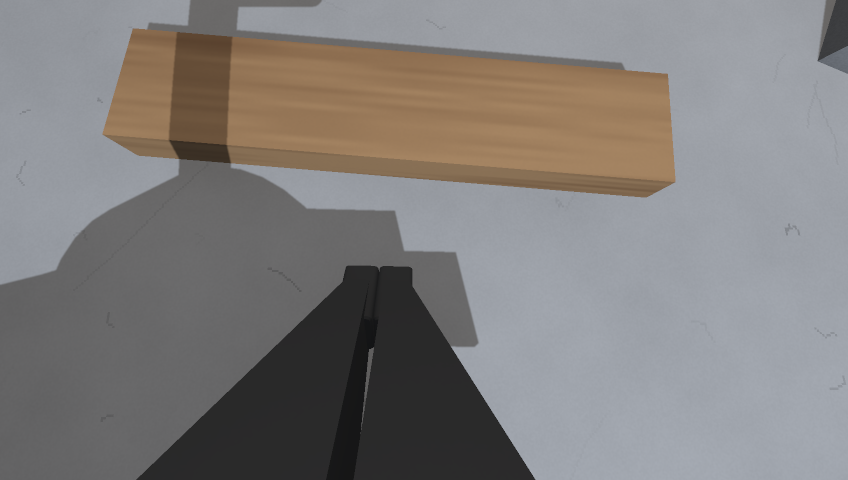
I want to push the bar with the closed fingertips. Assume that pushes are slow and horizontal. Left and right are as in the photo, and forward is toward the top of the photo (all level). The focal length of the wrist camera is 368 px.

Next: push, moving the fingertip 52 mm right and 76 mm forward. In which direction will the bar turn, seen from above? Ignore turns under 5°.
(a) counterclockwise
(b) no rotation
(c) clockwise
a

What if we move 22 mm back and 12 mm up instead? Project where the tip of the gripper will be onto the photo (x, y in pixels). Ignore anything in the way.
(373, 370)
